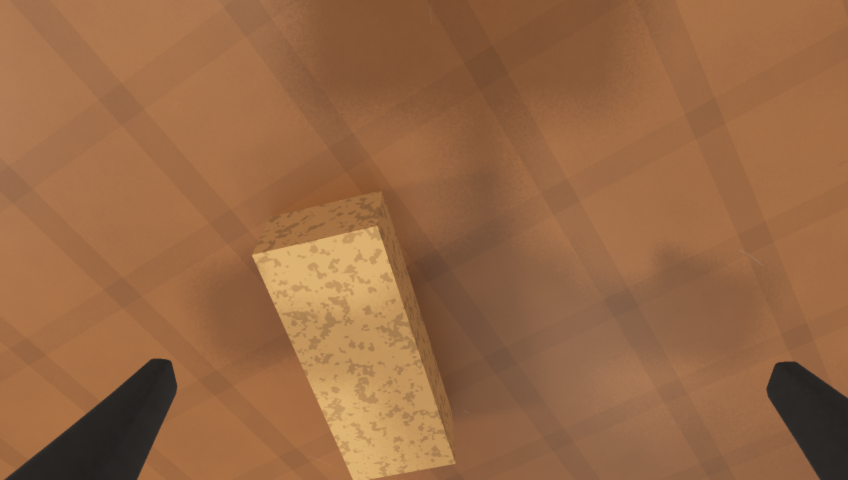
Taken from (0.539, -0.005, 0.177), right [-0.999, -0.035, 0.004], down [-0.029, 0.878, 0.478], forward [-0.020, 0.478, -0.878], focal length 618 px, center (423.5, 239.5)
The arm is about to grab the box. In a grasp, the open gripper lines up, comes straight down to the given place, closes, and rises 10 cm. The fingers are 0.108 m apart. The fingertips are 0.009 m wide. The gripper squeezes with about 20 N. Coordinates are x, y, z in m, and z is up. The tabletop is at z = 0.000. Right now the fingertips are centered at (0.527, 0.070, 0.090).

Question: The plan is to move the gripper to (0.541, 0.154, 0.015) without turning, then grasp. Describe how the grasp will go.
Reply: It's held firmly, and lifts cleanly.

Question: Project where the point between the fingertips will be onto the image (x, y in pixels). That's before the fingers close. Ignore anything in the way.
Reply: (400, 413)

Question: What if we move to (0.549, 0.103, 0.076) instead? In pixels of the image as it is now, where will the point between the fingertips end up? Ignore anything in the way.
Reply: (360, 445)

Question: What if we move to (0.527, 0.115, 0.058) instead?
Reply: (451, 425)

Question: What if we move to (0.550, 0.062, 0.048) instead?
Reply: (367, 225)

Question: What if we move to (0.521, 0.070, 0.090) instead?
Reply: (508, 376)

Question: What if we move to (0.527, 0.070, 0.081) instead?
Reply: (470, 344)

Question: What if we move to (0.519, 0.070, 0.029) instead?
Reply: (485, 223)

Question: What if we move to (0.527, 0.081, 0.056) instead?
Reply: (459, 314)
